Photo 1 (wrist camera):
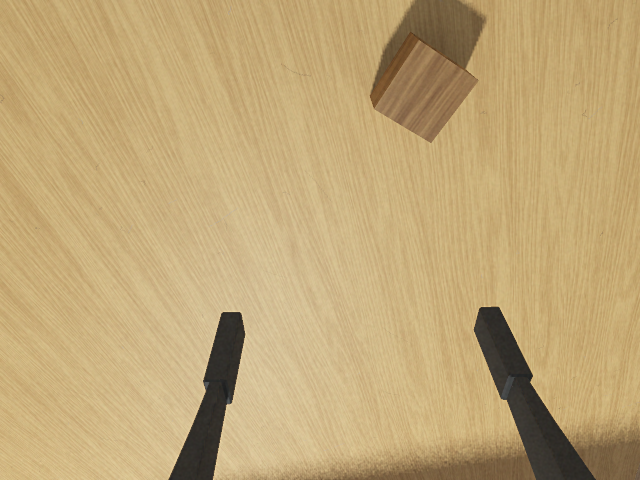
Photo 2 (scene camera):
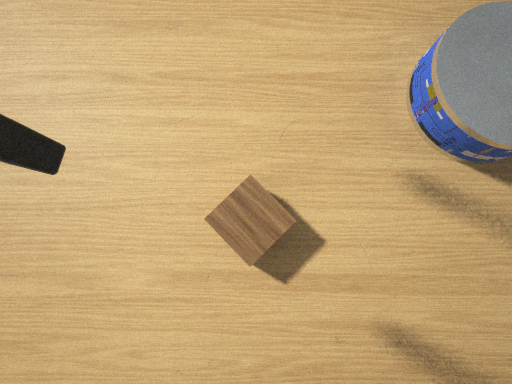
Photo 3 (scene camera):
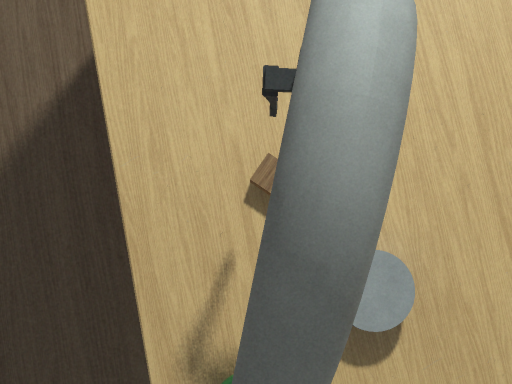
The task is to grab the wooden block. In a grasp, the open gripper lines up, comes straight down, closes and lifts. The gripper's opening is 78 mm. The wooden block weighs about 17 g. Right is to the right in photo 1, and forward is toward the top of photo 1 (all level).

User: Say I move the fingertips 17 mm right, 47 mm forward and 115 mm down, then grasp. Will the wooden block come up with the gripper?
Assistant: No.

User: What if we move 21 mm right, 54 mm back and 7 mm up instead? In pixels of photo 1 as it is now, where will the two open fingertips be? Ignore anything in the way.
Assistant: (307, 431) and (505, 428)

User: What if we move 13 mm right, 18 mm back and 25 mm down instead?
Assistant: (289, 308) and (480, 305)
